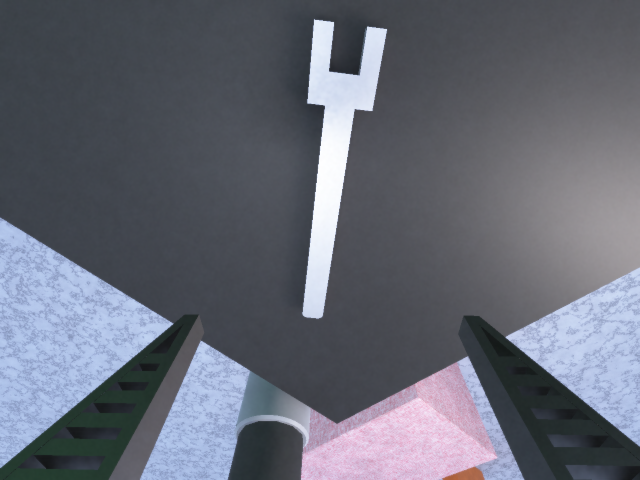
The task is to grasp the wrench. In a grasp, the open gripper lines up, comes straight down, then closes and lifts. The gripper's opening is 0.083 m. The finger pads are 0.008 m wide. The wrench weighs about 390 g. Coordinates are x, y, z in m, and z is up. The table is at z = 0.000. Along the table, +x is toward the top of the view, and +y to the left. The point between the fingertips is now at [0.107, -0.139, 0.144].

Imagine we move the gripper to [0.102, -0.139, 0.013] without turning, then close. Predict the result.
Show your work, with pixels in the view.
Open fingertips: [269, 191] and [388, 190]
Their height above the table: 0.013 m
Way in: clear.
Between the pads: nothing. They close 0.003 m short of it.
Answer: The fingers miss it, and close on air.
